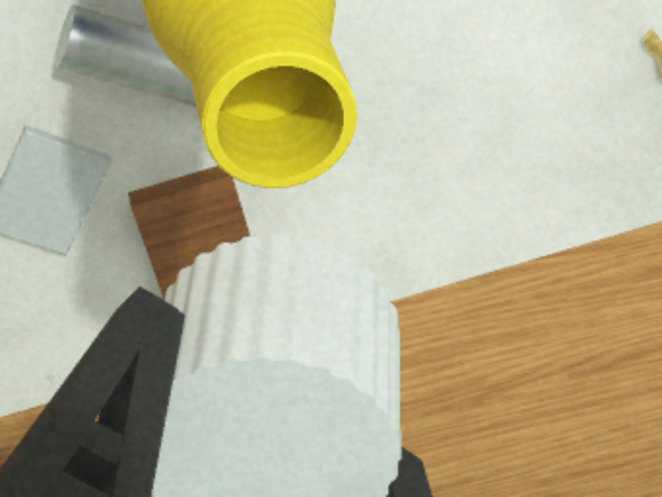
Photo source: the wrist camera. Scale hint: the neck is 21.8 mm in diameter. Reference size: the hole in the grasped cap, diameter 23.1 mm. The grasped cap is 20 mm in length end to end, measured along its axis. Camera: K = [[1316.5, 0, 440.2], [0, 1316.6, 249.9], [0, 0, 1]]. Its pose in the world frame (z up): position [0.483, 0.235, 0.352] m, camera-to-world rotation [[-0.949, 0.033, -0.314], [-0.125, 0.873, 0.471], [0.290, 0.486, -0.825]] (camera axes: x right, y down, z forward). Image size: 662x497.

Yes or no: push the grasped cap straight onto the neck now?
No. Tilt the grasped cap's back end 12.9° to the right, pivoting on its leading end. Shift the grasped cap 7.1 mm to the right and 1.2 mm toward the viewer. Then guide it straight on.
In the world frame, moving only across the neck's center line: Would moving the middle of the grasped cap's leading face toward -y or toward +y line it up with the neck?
-y
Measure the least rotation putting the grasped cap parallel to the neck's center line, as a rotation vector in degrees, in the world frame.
[4, -12, 1]
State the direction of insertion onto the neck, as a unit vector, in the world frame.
[-0.03, -0.09, -1.00]
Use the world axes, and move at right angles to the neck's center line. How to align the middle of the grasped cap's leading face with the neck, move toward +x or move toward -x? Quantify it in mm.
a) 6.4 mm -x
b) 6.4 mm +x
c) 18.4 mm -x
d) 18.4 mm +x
a
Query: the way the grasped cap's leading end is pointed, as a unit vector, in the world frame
[-0.24, -0.16, -0.96]
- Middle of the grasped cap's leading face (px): [280, 329]
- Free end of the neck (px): [281, 123]
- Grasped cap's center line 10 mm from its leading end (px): [274, 390]
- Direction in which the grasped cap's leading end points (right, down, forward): [-0.03, -0.61, 0.79]
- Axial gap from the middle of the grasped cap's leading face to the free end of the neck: 42.4 mm
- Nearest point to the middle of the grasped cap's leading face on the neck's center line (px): [338, 304]
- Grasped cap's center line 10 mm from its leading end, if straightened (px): [294, 386]
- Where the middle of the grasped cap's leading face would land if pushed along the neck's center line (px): [233, 143]
